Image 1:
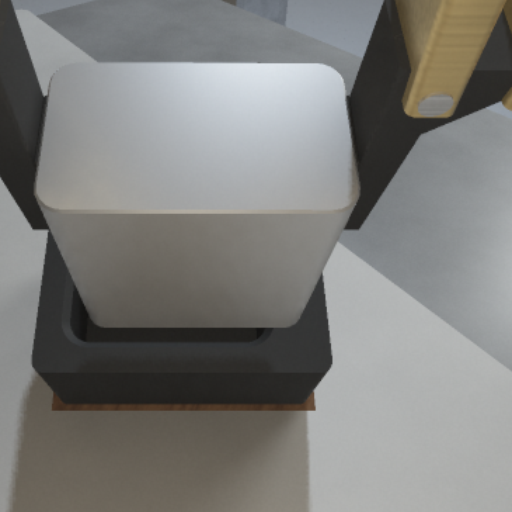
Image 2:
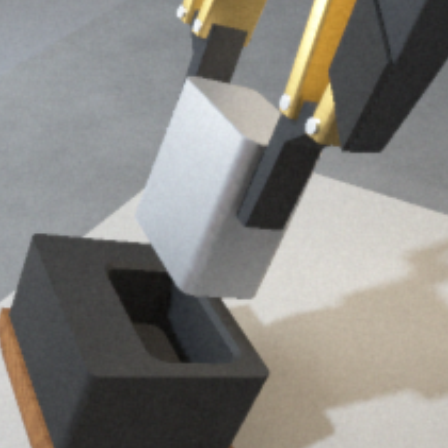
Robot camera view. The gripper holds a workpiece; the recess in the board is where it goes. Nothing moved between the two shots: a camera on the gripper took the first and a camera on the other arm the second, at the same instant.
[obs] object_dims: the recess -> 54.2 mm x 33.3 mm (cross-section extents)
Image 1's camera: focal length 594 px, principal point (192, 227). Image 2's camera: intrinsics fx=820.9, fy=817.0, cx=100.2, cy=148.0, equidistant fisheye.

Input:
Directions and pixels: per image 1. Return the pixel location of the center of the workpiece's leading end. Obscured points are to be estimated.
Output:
(194, 269)
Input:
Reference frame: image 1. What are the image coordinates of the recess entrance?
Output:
(168, 283)
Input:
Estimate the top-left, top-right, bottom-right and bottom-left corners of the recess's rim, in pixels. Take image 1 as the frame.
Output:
(78, 230), (261, 230), (268, 340), (66, 340)
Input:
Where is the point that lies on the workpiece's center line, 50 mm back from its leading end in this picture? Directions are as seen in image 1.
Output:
(196, 154)
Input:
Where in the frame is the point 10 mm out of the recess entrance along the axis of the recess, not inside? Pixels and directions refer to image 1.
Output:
(167, 268)
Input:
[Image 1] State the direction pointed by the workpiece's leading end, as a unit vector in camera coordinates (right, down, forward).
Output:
[0.00, 0.46, 0.89]
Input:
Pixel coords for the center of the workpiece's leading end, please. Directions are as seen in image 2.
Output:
(192, 254)
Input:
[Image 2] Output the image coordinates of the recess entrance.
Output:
(170, 309)
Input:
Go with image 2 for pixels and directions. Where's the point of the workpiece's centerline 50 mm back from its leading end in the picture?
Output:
(245, 130)
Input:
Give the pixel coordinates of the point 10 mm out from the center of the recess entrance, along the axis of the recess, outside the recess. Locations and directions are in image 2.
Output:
(179, 287)
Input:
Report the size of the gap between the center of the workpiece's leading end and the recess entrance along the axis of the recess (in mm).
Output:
19 mm
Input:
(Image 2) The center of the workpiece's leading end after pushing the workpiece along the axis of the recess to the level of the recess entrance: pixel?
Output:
(174, 298)
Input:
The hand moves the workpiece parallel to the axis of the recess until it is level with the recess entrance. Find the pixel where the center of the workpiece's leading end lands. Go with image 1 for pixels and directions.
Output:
(194, 298)
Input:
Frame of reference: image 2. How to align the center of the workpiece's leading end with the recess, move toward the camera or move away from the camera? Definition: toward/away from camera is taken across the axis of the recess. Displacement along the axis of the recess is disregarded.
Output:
toward
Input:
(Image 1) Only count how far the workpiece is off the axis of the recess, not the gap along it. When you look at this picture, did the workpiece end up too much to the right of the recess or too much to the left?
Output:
right
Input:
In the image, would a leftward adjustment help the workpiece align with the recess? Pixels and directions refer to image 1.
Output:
Yes
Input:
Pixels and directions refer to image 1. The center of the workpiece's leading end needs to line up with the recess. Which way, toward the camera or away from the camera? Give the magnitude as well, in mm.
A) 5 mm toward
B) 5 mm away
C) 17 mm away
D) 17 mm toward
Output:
B
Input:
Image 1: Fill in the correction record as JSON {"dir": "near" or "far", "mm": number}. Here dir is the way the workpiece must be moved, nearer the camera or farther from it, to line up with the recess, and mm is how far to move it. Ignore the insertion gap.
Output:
{"dir": "far", "mm": 5}
